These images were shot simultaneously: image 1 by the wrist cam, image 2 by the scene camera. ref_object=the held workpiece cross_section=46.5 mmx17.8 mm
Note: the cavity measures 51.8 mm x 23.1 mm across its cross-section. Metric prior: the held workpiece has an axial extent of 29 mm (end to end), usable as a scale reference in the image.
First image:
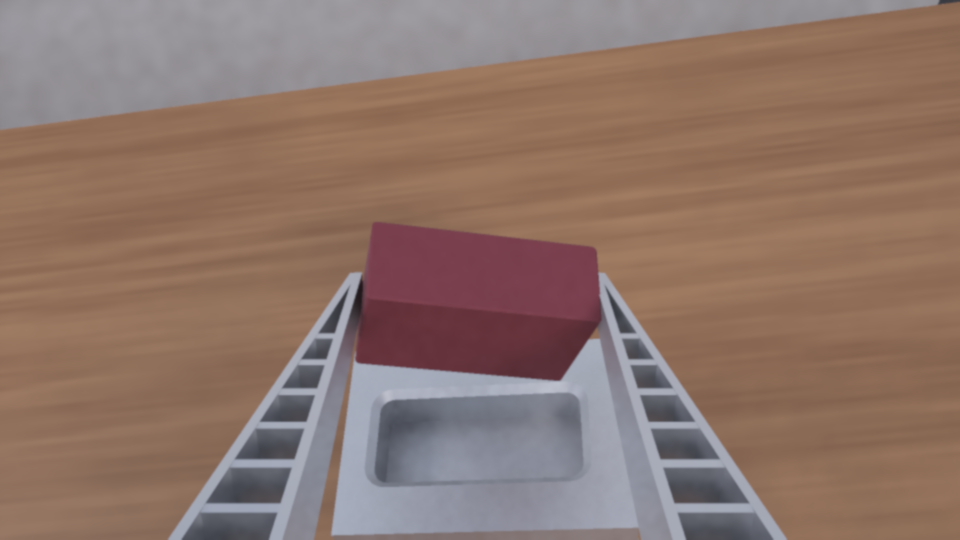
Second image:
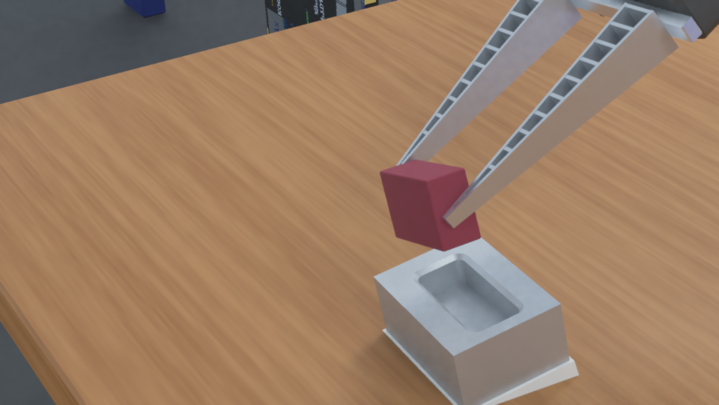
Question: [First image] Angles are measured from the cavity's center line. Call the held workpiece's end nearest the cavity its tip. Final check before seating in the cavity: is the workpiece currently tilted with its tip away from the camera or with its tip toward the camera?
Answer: It is tilted with its tip 10° away from the camera.
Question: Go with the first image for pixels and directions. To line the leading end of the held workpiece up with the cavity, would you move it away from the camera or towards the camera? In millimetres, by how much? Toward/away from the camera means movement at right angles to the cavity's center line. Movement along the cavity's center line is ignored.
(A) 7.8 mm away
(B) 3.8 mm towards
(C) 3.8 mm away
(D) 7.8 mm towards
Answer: D
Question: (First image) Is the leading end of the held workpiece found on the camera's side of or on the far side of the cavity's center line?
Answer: far side
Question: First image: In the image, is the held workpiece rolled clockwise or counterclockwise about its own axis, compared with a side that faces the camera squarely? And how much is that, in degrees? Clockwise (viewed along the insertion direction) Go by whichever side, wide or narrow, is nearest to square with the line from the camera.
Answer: 18° counterclockwise
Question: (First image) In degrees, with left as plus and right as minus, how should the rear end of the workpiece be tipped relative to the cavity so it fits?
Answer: +17°
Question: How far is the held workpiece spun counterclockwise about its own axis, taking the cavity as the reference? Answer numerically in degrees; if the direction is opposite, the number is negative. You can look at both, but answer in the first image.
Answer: 1
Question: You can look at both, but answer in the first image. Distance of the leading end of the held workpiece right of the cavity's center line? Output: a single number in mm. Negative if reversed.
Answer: 2.1
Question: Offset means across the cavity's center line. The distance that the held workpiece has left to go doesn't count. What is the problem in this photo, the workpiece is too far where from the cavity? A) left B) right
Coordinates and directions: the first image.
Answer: B
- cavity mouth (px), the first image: (477, 432)
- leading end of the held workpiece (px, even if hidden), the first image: (460, 337)
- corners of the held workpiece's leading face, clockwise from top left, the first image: (362, 295), (556, 314), (559, 380), (356, 362)
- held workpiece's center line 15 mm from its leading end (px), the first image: (473, 305)
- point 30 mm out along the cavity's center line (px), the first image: (460, 371)
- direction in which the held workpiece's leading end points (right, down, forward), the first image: [-0.20, 0.52, 0.83]
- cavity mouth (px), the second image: (466, 291)
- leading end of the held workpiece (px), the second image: (437, 238)
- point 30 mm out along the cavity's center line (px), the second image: (454, 232)
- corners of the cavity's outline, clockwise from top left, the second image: (414, 275), (459, 253), (522, 308), (473, 331)
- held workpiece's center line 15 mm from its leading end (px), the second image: (428, 203)
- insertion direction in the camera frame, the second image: [0.20, 0.83, 0.52]
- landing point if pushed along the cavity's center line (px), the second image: (450, 298)
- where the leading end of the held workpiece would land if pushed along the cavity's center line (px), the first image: (478, 404)
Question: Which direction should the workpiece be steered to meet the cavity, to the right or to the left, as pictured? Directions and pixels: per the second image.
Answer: It should be steered to the right.
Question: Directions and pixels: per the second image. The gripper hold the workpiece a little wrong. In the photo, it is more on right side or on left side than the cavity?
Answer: Left side
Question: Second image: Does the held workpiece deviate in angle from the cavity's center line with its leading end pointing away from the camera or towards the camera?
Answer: towards
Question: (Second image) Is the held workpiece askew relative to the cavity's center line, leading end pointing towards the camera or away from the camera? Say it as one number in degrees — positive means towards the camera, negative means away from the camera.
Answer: 19
